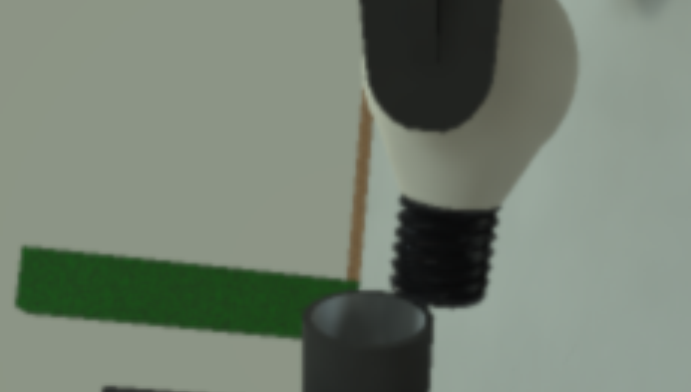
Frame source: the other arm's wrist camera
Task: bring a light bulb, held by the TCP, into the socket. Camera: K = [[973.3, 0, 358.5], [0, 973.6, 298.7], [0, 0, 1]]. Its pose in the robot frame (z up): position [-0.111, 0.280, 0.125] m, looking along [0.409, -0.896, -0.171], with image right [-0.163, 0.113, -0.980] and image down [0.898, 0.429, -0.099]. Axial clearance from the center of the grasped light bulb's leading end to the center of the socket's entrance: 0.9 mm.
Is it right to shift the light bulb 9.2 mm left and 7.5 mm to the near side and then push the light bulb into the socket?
No. Tilt the light bulb's rear end 4° left and 3° to the near side, pivoting on its leading end. Then make that move, and slide it straight in.
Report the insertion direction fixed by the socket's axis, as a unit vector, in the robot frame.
[0.99, 0.00, -0.14]
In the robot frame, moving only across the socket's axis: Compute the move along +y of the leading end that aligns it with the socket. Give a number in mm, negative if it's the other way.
5.8
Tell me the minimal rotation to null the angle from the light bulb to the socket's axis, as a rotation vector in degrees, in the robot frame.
[0, 5, -3]
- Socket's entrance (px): (368,317)
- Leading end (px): (437,290)
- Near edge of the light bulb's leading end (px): (438,309)
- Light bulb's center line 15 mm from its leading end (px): (452,186)
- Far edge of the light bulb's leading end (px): (436,273)
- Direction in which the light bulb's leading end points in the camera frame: [-0.10, 0.92, 0.38]
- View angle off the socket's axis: 64°
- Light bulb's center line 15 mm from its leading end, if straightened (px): (443,187)
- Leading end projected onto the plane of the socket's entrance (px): (436,296)
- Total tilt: 6°
